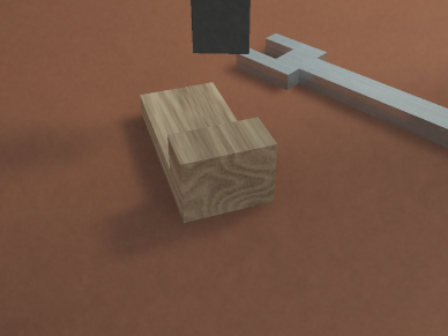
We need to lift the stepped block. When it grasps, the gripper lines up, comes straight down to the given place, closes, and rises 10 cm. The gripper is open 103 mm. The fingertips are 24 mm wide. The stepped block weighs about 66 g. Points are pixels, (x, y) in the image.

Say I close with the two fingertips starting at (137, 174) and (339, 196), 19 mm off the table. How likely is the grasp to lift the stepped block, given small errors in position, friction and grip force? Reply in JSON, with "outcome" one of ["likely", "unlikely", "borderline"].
{"outcome": "borderline"}
